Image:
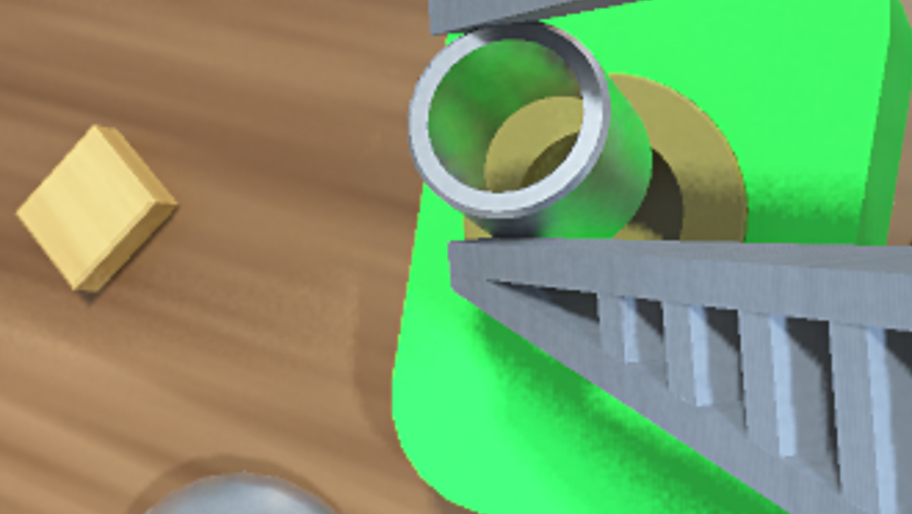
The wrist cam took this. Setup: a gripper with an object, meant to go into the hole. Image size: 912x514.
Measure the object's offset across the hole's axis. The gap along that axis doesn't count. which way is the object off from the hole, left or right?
right
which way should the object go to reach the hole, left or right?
left
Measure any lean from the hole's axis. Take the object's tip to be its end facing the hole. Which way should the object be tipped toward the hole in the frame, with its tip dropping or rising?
rising
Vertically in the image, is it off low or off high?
High
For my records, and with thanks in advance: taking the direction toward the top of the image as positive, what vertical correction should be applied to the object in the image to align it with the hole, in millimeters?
-2.5 mm
